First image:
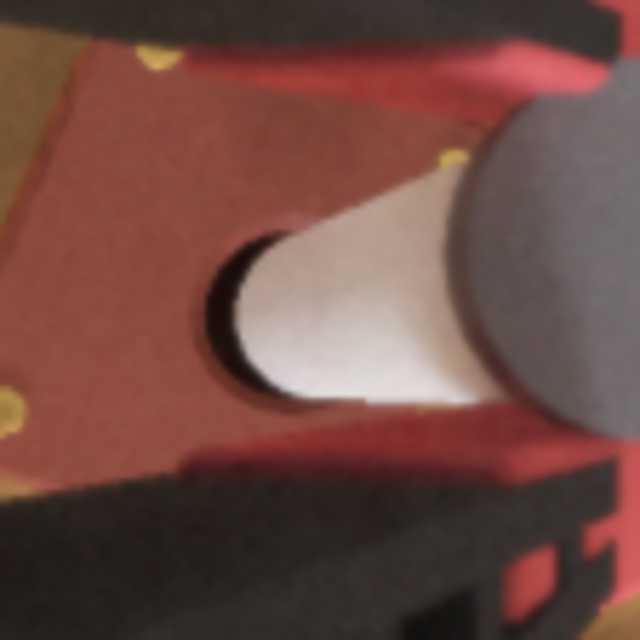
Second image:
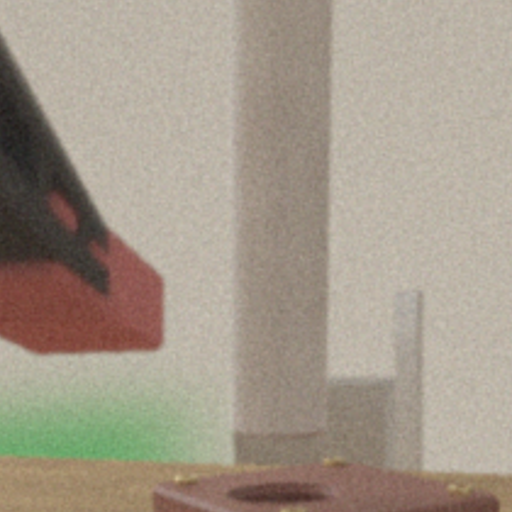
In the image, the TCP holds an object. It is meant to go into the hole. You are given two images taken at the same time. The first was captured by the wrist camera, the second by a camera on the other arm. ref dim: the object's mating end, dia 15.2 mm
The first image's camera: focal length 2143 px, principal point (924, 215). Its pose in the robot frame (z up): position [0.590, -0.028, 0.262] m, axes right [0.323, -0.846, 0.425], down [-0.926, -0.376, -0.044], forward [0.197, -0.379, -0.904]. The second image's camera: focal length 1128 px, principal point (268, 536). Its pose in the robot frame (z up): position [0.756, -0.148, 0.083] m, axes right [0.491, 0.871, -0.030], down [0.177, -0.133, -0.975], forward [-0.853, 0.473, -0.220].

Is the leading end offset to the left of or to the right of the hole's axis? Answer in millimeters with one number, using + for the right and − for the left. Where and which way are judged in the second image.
-1

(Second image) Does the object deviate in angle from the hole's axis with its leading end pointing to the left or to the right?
Left

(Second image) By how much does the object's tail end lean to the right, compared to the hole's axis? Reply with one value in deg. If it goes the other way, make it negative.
+2

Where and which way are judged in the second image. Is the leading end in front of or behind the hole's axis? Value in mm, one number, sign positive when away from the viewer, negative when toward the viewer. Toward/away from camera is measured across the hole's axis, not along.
-1

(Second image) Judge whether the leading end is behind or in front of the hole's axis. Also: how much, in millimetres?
In front, 1 mm
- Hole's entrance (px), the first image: (293, 314)
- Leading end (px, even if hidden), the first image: (321, 314)
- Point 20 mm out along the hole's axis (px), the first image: (330, 313)
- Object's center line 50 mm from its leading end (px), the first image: (429, 293)
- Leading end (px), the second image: (278, 433)
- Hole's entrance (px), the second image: (284, 492)
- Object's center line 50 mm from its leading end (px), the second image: (280, 97)
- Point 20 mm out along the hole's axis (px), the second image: (281, 366)
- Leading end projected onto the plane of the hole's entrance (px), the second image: (280, 493)
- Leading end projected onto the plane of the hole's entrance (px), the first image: (304, 314)
